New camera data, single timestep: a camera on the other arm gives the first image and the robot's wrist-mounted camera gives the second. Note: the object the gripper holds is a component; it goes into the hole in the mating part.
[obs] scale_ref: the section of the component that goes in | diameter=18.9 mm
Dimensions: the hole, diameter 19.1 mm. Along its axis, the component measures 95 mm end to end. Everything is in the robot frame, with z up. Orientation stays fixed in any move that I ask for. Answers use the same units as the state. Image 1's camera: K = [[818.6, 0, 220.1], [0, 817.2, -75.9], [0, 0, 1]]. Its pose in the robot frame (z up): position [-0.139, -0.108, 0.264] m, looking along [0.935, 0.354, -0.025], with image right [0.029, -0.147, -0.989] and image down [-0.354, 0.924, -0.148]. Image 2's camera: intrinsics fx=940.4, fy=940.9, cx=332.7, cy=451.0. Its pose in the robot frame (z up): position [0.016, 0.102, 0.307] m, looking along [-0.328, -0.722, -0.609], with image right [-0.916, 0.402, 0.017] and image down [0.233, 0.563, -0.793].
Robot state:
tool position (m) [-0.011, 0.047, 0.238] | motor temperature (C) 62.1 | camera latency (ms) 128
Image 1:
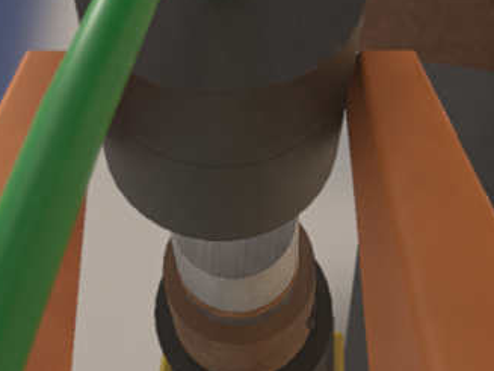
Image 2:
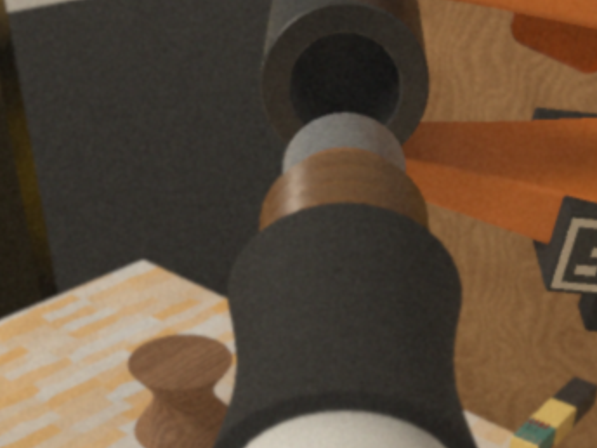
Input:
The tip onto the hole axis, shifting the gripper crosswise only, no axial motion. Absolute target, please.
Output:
[-0.011, 0.047, 0.240]

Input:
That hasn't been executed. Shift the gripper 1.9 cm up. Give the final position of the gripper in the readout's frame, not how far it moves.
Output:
[-0.011, 0.047, 0.257]
